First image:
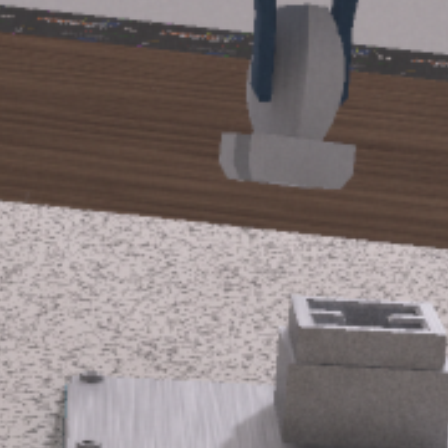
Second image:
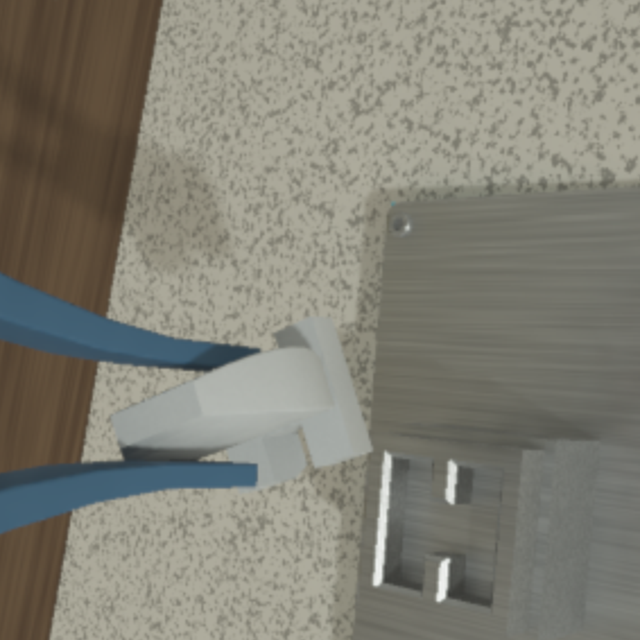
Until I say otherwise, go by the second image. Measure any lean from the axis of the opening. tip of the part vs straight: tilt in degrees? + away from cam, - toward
+10°
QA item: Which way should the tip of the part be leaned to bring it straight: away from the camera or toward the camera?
The tip should be leaned 10° toward the camera.
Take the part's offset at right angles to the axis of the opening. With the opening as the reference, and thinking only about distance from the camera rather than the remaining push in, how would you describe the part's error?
Further from the camera than the target
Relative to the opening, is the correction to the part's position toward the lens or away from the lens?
Toward the lens
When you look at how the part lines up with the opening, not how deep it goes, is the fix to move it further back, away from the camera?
No
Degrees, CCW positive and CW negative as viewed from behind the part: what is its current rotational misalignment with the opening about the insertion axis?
23°
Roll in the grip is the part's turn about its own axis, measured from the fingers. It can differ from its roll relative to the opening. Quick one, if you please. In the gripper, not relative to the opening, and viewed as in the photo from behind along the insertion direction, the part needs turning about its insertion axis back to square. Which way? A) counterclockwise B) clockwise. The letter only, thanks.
B
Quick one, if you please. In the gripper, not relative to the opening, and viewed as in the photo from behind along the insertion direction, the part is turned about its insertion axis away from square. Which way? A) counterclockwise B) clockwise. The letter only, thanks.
A
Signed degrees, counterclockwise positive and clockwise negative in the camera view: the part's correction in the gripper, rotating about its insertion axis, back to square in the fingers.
-19°
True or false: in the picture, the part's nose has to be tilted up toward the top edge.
False
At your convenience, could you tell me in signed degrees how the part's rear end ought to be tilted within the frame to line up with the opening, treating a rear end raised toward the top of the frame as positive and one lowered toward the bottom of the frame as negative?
+4°
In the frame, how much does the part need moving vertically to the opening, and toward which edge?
22.5 mm, toward the bottom edge
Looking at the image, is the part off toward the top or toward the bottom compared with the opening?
It's off toward the top of the image.
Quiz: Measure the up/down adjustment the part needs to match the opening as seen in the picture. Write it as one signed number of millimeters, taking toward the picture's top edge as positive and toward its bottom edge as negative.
-22.5 mm
